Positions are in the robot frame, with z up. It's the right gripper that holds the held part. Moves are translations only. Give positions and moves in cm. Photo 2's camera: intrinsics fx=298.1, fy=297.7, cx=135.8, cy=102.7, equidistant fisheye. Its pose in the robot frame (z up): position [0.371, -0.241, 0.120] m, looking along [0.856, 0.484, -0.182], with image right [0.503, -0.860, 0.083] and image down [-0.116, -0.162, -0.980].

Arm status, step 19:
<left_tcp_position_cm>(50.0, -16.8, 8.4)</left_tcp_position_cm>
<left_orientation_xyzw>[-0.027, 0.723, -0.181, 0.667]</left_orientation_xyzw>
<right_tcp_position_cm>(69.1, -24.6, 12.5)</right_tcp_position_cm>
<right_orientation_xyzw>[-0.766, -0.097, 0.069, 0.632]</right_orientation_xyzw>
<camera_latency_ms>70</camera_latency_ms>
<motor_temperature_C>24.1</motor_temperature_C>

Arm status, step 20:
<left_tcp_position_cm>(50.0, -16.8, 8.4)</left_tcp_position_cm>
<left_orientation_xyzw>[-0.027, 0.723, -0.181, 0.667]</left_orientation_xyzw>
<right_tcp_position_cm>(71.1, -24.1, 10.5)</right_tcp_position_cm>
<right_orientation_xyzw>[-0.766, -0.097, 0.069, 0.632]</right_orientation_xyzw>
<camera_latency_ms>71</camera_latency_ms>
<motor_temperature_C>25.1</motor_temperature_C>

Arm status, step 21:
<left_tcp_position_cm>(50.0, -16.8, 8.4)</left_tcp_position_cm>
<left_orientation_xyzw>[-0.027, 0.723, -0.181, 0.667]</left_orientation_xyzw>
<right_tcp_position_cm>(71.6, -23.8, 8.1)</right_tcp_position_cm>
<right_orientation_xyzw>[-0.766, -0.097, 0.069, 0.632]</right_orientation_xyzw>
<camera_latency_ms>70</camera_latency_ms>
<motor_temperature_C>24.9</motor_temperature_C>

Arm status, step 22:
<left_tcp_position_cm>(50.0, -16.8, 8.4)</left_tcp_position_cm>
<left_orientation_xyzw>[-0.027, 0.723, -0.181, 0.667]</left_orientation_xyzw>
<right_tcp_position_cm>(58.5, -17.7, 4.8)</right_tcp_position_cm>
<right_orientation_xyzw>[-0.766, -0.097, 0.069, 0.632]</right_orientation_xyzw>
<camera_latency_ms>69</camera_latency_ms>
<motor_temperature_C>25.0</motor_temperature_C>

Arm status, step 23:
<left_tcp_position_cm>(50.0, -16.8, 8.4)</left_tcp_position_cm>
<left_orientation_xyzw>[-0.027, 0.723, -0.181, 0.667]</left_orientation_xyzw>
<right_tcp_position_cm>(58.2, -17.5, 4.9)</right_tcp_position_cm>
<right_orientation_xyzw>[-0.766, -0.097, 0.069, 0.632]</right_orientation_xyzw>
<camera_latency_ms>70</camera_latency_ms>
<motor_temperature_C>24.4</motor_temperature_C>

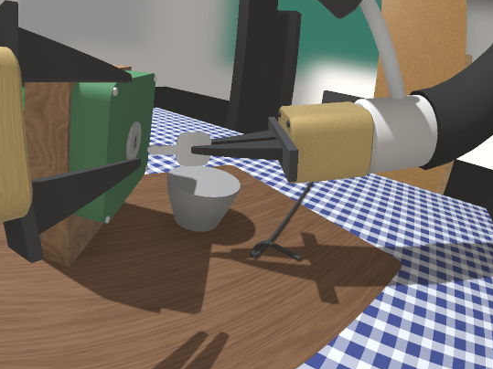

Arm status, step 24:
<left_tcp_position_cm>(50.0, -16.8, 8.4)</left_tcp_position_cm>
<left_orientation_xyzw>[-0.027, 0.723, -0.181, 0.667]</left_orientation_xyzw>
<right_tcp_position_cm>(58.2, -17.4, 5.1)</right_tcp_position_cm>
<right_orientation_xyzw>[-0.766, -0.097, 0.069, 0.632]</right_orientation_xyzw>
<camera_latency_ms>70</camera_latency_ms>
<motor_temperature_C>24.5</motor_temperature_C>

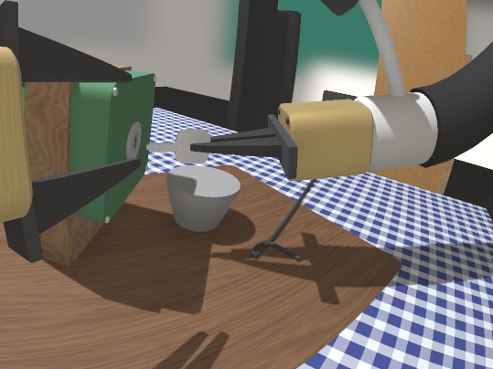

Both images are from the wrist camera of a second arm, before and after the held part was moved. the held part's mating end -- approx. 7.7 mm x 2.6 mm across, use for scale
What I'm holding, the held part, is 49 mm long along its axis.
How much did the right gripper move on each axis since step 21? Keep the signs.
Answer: (-13.4, 6.4, -3.0)
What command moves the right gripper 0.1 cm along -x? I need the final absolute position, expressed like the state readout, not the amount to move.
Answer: (58.1, -17.4, 5.1)
